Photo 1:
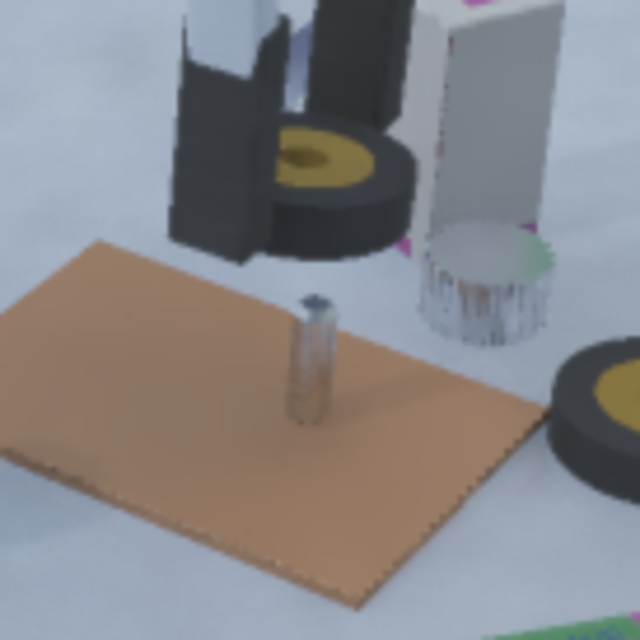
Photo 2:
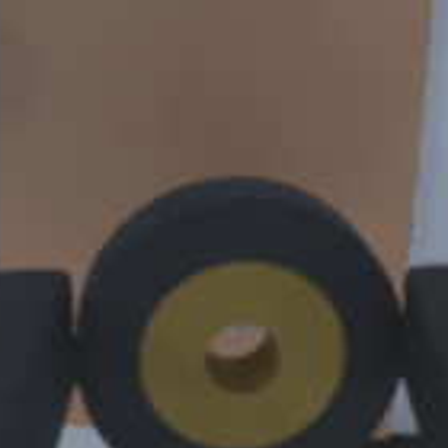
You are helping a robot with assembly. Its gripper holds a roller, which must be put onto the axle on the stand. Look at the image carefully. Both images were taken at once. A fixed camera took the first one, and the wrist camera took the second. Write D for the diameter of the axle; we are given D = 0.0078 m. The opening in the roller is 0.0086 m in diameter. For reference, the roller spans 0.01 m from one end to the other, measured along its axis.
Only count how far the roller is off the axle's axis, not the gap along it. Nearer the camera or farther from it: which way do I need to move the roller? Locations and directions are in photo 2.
Farther from it.

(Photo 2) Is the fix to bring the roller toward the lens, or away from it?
Away from the lens, 5 mm.

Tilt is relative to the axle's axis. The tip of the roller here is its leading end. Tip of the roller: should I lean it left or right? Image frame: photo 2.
Right.

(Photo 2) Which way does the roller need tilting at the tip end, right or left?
Right

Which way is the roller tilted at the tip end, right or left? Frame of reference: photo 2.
Left
